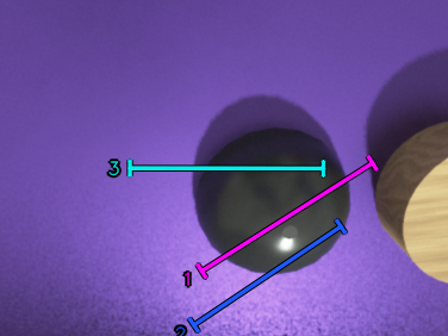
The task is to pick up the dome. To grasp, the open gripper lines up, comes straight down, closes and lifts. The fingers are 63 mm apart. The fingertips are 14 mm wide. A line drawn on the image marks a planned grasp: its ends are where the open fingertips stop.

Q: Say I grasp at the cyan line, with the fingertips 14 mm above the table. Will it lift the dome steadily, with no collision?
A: No.
